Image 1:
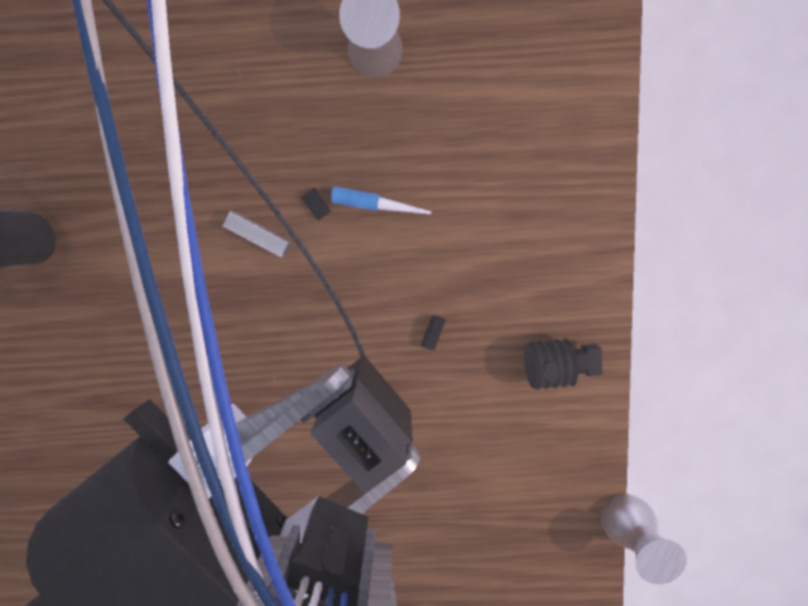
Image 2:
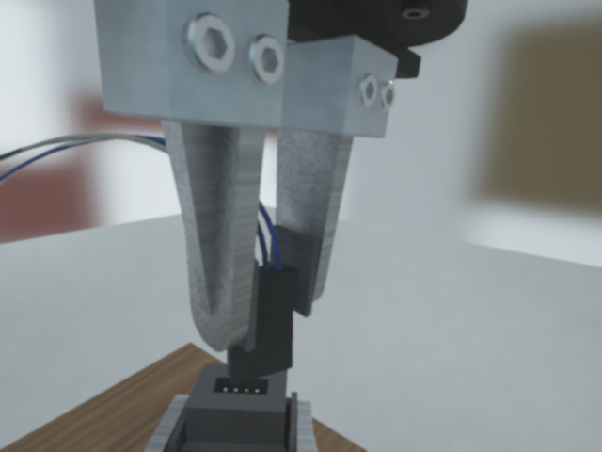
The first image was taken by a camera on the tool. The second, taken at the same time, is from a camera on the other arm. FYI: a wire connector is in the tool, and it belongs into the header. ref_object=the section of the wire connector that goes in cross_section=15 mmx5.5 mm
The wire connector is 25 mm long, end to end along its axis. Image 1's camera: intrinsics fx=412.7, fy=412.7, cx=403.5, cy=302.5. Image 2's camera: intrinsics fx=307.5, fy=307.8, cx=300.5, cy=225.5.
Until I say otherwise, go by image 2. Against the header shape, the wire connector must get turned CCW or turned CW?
CW

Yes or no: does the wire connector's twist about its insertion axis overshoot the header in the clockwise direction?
No

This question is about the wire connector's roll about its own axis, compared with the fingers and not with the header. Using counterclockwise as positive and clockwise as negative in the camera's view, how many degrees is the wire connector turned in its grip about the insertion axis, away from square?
-22°

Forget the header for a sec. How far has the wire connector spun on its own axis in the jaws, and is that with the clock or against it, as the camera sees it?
22 degrees with the clock

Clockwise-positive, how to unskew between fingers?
-22°

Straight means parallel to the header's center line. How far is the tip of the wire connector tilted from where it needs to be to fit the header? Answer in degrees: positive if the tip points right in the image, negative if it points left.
+2°

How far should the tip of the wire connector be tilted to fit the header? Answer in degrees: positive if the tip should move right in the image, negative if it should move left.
-2°

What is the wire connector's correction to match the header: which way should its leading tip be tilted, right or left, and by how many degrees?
Left, 2 degrees

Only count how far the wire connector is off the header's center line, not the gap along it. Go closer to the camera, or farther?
Farther.

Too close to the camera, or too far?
Too close.

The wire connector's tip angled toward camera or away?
toward

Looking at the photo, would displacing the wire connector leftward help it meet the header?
Yes
